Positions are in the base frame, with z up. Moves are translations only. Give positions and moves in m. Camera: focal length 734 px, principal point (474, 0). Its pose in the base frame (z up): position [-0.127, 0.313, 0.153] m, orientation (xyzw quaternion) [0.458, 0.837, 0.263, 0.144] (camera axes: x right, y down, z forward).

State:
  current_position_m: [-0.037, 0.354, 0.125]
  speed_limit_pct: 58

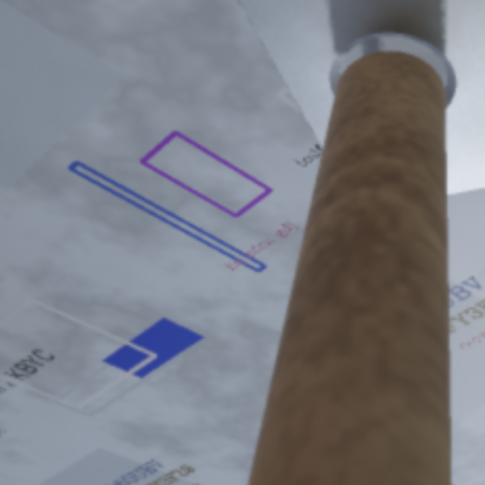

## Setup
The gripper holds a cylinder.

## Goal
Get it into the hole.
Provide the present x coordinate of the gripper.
-0.037
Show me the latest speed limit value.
58%
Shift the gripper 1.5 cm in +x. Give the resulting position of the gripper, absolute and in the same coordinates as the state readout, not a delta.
[-0.022, 0.354, 0.125]
